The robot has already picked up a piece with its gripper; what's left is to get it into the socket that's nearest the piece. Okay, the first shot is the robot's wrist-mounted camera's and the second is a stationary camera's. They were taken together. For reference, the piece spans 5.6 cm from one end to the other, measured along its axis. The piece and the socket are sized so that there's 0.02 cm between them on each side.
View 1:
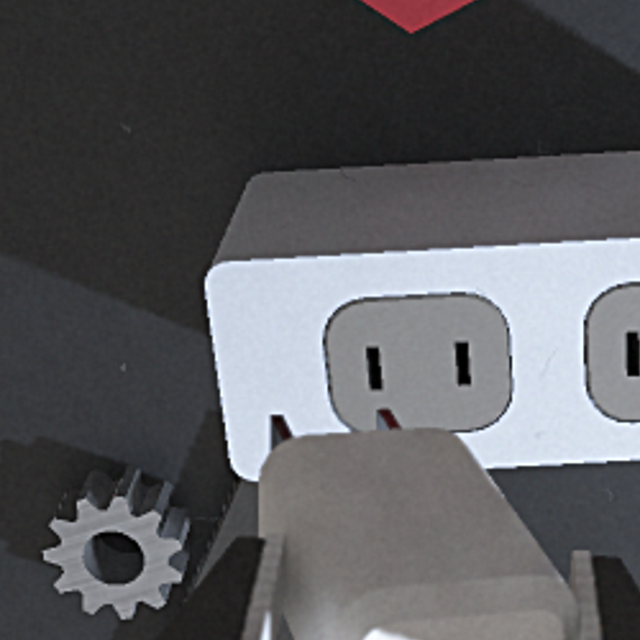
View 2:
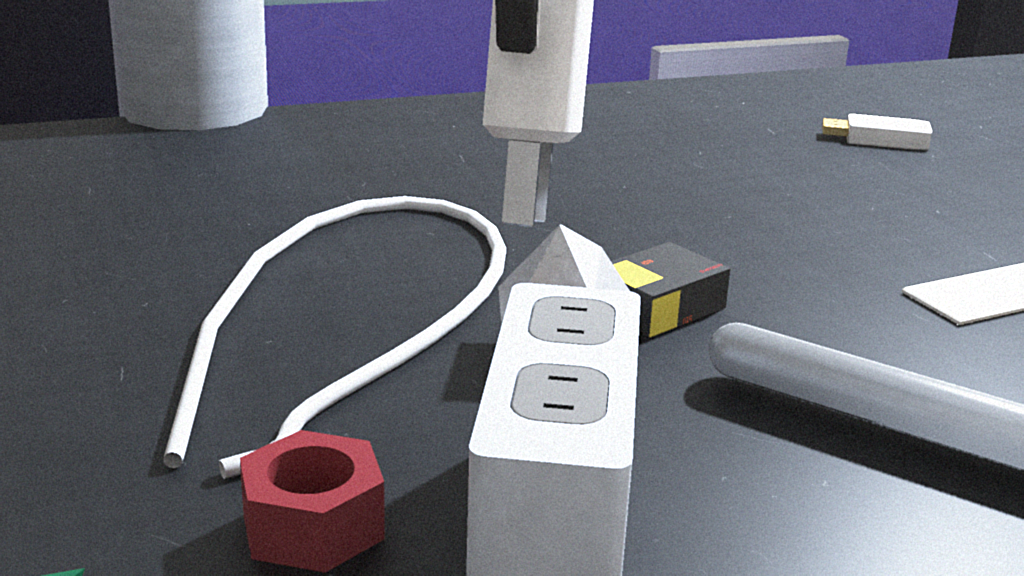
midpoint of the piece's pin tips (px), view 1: (328, 435)
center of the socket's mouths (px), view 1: (418, 366)
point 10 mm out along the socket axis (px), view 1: (416, 393)
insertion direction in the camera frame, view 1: [-0.02, -0.47, 0.88]
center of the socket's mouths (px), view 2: (560, 392)
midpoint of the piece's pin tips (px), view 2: (524, 222)
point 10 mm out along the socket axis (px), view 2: (563, 352)
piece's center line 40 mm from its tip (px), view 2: (542, 23)
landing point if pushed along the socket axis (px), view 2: (516, 407)
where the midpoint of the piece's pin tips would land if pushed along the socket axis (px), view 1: (353, 309)
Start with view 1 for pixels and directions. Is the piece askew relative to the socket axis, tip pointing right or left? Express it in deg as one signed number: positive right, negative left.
-16
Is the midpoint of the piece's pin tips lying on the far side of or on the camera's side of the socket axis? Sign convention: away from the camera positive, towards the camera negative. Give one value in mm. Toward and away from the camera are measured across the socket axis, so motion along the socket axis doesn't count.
-7
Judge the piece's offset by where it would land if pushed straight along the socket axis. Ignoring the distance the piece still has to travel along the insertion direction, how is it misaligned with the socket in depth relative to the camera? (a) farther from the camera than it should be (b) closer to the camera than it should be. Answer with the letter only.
b
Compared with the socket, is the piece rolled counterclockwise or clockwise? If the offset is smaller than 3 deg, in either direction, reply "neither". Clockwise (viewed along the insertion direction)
clockwise
